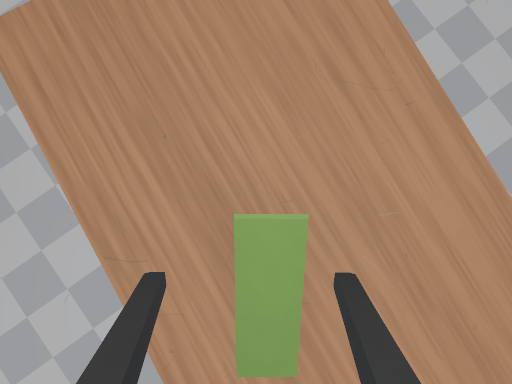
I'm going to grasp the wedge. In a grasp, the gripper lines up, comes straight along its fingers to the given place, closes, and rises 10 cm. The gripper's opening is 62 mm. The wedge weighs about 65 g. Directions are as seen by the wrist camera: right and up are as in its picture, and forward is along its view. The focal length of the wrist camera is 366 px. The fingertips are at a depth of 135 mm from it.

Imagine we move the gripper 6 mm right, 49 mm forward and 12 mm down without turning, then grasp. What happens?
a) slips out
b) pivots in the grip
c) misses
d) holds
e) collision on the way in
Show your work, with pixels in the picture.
Open fingertips: (202, 279) and (326, 280)
Their height above the table: 20 mm
Way in: clear.
The fingers overlap it by 11 mm from their tips.
Width at the pads: 31 mm
Once gripped, the pads press on it head-on.
Weight: about 65 g
Center of mass: (267, 275)
The pads can hold that.
Answer: d

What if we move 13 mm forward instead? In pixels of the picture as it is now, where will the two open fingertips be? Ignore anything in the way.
(173, 269) and (327, 270)

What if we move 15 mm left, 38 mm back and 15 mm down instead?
(72, 370) and (307, 370)

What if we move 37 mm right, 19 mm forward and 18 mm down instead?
(265, 310) and (412, 310)

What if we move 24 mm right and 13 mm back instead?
(229, 288) and (416, 288)

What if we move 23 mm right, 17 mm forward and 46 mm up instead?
(230, 158) and (380, 159)

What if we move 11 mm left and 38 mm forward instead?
(162, 259) and (293, 259)

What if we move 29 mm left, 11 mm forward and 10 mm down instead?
(98, 296) and (254, 296)

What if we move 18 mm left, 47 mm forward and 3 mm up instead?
(151, 250) and (276, 251)
